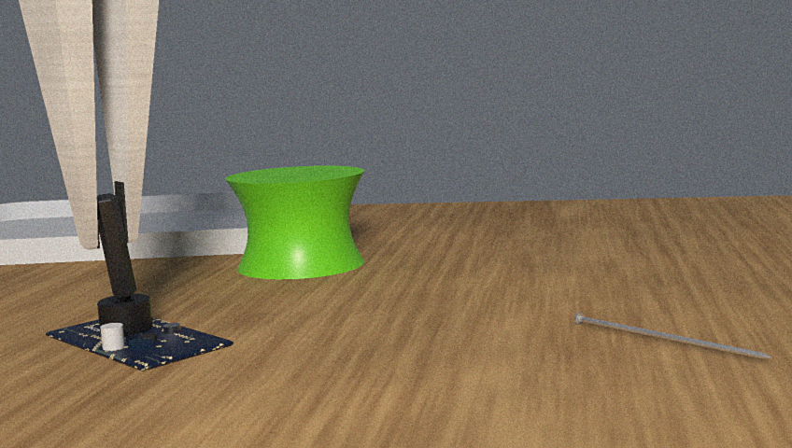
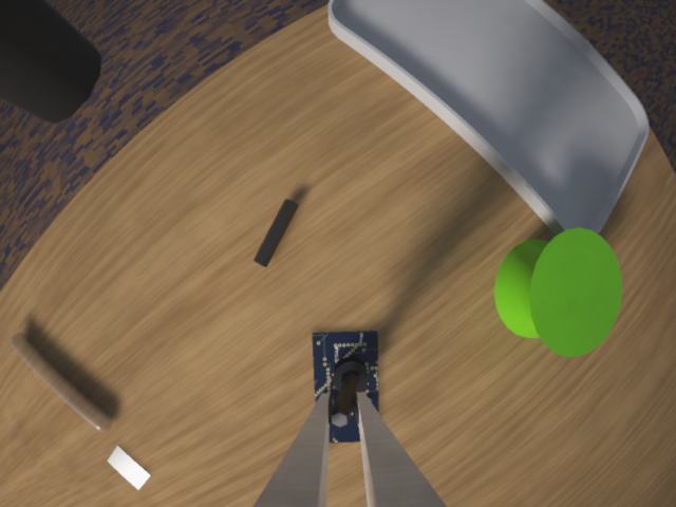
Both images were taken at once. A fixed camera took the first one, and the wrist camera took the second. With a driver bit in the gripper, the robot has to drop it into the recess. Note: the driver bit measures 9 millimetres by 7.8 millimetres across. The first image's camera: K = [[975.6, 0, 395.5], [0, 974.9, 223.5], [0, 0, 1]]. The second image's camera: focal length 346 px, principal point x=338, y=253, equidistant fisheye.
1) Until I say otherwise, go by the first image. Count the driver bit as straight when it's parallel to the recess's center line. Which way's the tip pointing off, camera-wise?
Away from the camera.
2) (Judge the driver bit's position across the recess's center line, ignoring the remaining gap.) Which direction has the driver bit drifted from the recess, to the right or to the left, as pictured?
It has drifted to the right.
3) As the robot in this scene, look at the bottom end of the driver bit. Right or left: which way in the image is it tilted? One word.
right
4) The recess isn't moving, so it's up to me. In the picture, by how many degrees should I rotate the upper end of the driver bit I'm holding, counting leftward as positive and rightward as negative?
-6°
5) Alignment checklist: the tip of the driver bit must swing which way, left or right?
left
